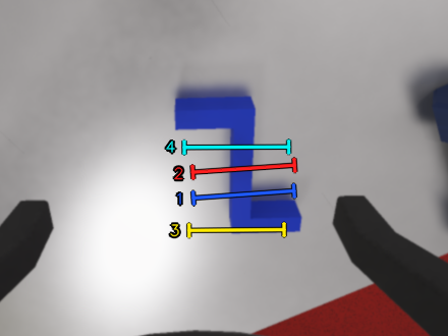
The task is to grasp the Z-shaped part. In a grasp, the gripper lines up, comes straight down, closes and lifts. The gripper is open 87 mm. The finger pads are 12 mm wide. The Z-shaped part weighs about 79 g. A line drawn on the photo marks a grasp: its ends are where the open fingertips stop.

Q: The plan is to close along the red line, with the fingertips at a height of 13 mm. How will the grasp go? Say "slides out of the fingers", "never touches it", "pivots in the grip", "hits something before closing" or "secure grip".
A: secure grip
